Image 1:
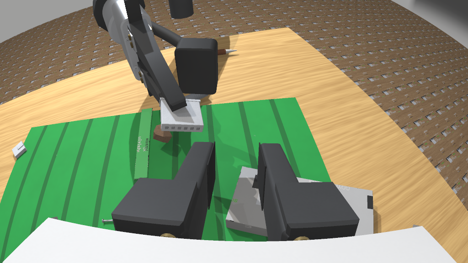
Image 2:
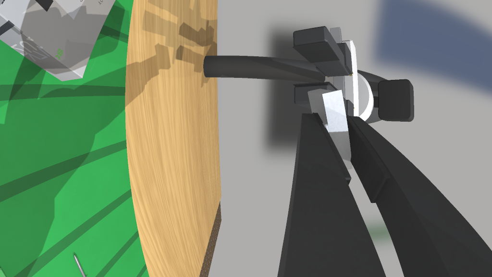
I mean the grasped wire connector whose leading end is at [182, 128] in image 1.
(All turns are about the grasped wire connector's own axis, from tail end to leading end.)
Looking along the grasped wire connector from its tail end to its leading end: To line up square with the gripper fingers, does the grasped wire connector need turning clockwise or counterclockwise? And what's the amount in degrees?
clockwise, 16 degrees
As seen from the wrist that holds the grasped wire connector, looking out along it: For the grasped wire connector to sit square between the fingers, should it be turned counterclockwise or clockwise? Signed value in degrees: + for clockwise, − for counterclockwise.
16
